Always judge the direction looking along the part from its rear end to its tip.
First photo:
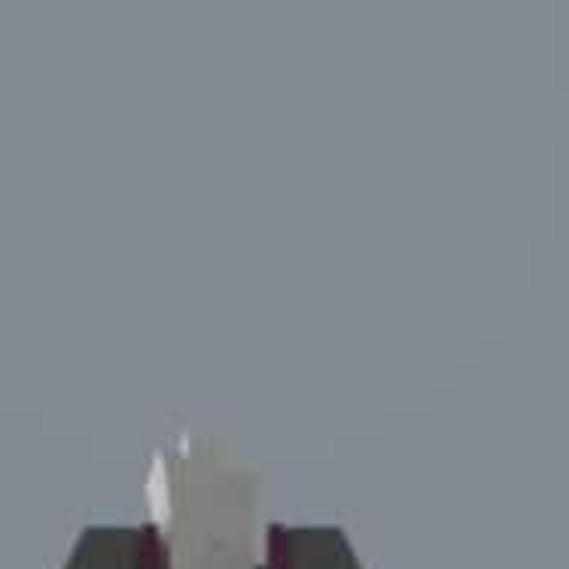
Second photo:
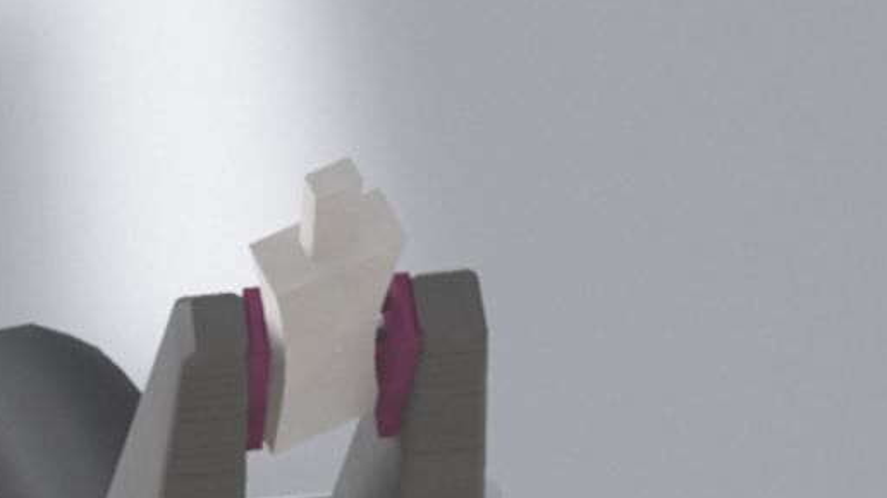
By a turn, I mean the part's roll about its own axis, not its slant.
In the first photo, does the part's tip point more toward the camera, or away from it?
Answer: Away
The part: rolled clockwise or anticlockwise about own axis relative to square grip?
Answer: Clockwise
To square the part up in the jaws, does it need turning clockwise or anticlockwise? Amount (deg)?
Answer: 19 degrees anticlockwise
